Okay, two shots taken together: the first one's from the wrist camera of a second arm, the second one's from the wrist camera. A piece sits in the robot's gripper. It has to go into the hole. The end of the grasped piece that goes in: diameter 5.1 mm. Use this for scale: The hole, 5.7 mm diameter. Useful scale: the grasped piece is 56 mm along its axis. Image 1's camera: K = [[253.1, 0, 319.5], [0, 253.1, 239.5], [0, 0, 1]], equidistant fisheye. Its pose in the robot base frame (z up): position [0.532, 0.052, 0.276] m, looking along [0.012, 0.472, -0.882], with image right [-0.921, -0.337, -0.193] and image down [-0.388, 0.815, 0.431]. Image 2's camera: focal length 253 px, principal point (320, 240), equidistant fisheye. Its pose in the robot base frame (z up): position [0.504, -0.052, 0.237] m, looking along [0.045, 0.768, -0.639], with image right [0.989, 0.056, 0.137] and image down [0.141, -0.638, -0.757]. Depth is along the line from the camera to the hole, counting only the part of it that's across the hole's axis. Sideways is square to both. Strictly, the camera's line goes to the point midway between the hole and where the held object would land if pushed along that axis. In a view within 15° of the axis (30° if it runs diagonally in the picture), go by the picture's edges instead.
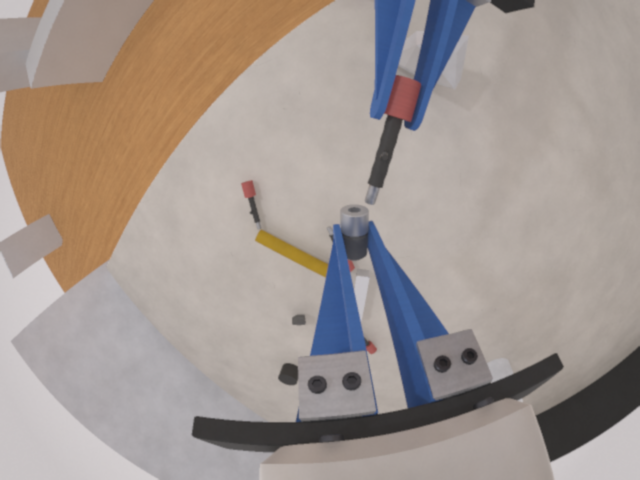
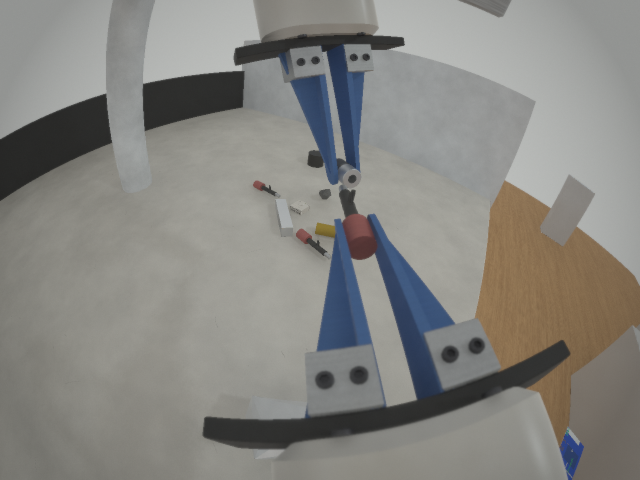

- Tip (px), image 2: (342, 187)
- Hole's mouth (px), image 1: (354, 209)

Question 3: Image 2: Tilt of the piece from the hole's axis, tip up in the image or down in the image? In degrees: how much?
Up, 12°

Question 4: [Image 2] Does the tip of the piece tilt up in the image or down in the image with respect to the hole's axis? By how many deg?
Up, 12°
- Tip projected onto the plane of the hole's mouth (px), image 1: (369, 205)
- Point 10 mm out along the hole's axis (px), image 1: (354, 188)
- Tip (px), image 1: (369, 202)
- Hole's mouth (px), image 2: (352, 179)
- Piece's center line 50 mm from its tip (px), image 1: (401, 92)

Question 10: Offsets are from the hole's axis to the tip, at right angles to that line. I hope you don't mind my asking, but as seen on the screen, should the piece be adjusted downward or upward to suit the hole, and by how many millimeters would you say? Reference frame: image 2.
Upward, 7.9 mm

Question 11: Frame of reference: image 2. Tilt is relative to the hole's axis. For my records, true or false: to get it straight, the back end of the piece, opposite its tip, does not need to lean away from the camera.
False
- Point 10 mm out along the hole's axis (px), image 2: (360, 185)
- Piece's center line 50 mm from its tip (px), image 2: (359, 239)
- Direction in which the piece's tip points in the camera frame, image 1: [-0.21, 0.84, 0.50]
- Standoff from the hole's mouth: 1.4 mm

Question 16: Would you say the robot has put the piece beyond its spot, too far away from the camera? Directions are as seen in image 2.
No
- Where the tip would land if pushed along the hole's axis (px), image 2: (341, 186)
